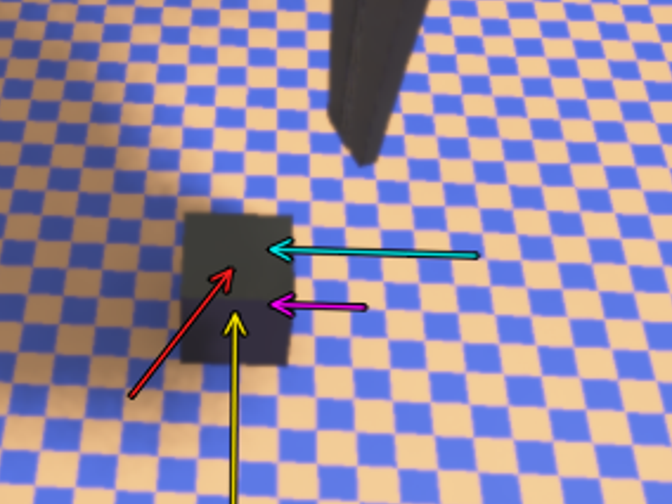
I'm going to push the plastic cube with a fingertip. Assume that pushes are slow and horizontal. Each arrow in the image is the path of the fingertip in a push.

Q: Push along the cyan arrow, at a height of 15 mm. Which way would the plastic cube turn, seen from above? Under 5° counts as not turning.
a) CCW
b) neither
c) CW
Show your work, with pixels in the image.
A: The push goes from [476, 255] to [271, 249].
In the image, it goes mostly left.
The center of mass is at [236, 289]. Projected to the push's height, it's at [236, 283].
The push's line passes above the center of mass.
Pushing left, above the center of mass, turns it counterclockwise.
Answer: a
